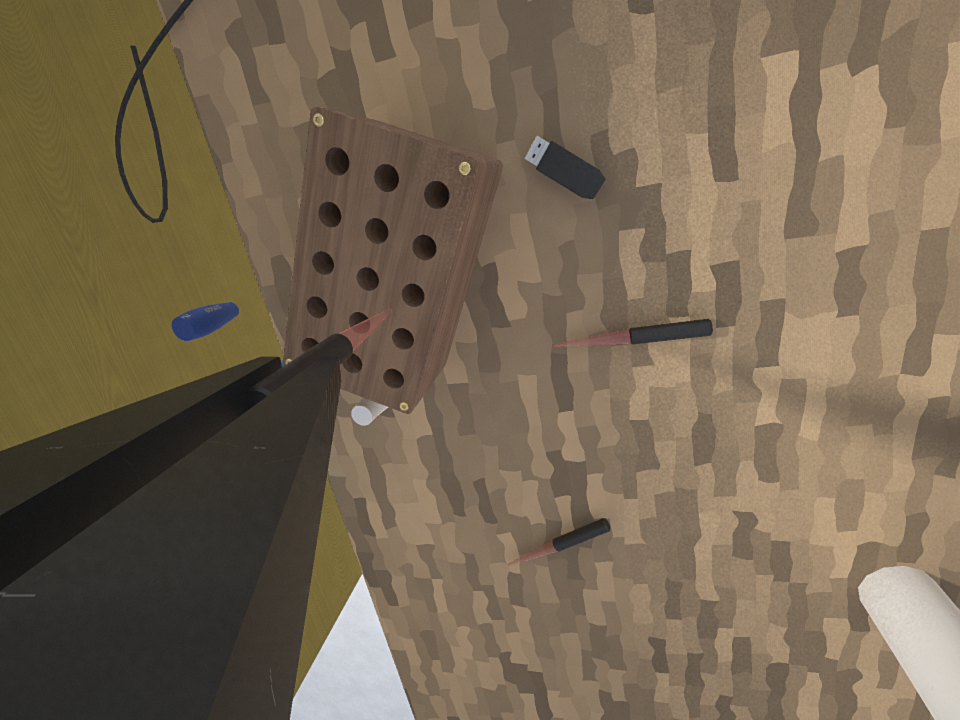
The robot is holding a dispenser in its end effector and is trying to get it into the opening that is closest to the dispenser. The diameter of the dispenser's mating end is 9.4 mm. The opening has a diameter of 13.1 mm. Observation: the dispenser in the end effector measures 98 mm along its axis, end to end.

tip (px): (390, 310)
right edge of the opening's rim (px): (424, 296)
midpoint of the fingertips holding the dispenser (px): (303, 367)
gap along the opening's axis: 28.4 mm
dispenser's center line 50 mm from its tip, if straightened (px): (340, 346)
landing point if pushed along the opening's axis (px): (410, 295)
